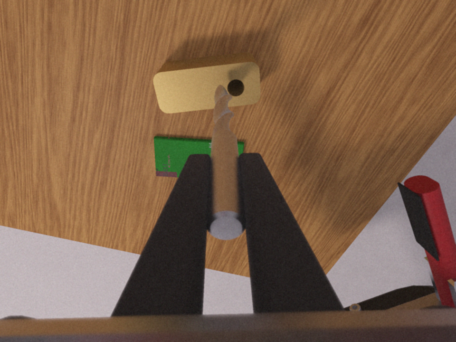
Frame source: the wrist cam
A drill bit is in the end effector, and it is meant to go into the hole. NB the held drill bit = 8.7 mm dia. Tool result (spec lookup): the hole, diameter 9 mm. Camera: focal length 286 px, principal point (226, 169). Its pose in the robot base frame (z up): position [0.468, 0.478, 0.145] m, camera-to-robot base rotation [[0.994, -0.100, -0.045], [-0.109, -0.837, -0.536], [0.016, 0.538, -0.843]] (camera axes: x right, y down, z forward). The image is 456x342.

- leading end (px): (223, 92)
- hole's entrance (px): (235, 88)
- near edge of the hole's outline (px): (235, 79)
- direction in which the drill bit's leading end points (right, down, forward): [-0.02, -0.54, 0.84]
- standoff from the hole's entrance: 9.5 mm
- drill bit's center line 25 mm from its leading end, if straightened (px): (223, 110)
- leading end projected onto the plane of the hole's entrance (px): (223, 87)
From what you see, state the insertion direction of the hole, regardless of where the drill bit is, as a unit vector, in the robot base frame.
[0.00, 0.00, -1.00]
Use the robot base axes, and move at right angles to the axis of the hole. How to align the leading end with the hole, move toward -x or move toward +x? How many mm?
6.6 mm +x
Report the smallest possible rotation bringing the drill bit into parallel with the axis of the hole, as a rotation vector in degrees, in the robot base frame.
[0, 0, 0]
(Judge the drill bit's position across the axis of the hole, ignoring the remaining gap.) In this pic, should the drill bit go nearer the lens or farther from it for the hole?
Farther
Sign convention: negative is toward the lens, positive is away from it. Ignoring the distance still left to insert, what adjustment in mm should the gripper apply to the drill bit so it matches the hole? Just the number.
1.2
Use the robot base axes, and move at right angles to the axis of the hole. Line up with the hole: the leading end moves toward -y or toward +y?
-y
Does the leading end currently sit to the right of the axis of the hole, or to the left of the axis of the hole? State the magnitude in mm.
6.6 mm left
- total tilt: 0°
